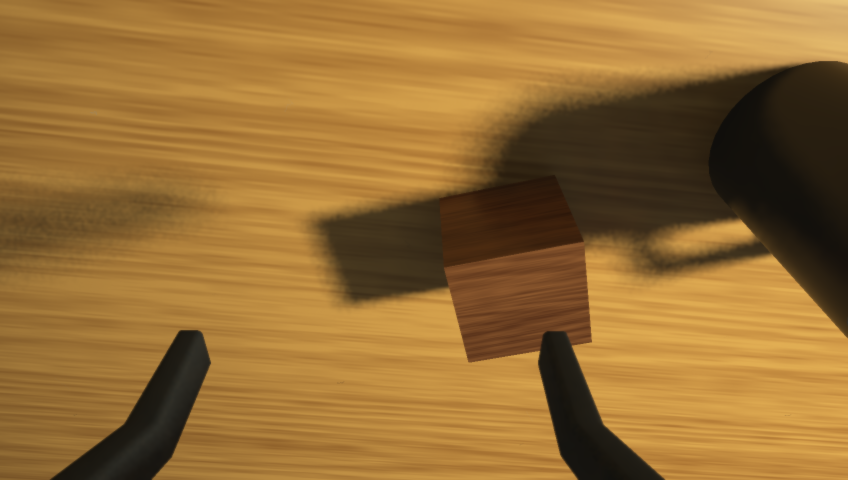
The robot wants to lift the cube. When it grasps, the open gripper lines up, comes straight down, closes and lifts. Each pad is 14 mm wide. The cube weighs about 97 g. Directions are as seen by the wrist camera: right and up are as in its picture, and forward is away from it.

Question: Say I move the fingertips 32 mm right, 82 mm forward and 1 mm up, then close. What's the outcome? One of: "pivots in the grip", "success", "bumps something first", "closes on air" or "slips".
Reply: bumps something first
